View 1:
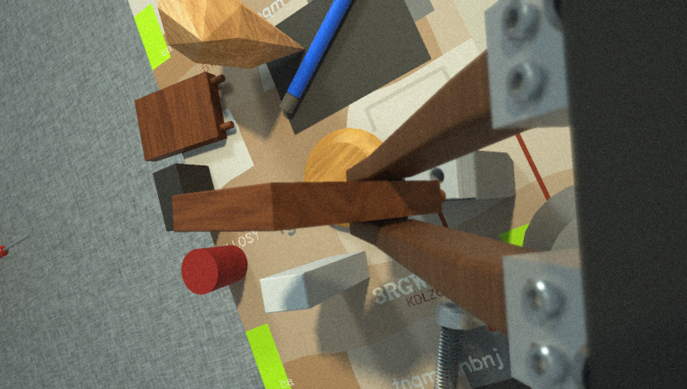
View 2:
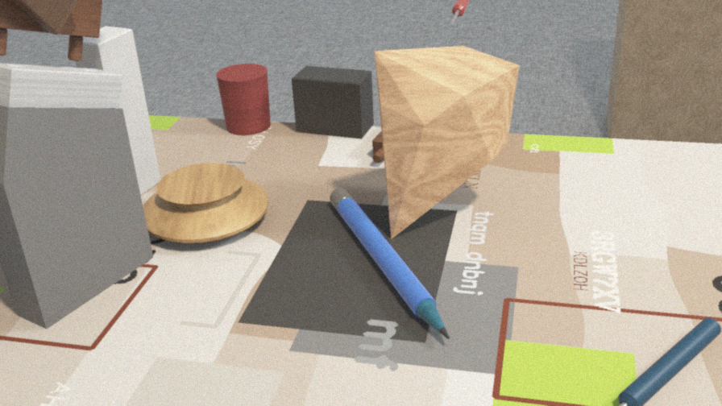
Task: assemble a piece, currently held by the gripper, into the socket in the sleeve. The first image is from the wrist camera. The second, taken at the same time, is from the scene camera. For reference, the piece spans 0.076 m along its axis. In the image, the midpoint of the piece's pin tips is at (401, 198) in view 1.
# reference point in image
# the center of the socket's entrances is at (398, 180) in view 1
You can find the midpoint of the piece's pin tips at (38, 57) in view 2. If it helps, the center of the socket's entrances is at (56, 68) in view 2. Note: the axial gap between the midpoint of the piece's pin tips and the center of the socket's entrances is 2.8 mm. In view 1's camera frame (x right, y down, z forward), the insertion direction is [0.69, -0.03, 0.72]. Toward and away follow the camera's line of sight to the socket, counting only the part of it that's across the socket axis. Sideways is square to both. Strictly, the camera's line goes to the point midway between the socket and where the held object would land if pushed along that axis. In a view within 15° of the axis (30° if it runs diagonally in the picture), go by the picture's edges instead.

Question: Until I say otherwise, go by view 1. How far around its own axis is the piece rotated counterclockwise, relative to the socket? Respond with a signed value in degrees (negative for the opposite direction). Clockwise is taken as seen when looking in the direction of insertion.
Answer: 0
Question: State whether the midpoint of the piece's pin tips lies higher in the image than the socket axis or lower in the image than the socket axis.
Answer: lower
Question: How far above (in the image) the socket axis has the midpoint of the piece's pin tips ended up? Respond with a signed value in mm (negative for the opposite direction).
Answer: -7
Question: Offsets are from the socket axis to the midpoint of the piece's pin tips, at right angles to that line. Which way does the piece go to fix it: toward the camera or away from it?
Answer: Away from the camera, 3 mm.
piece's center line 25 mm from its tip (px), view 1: (355, 201)
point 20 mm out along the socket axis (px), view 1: (363, 181)
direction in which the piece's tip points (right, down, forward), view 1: [0.69, -0.03, 0.72]
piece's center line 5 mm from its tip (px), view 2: (39, 43)
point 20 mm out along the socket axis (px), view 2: (60, 12)
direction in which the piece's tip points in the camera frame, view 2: [-0.15, 0.97, 0.20]
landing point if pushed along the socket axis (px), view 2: (37, 65)
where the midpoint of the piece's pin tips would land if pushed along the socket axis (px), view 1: (406, 198)
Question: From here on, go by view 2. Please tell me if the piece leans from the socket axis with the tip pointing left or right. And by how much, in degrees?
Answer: 0°
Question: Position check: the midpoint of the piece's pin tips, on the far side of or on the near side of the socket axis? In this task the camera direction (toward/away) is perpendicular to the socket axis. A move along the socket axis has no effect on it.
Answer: far side
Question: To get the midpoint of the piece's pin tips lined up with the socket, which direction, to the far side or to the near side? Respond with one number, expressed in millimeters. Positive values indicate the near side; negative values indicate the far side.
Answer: 4
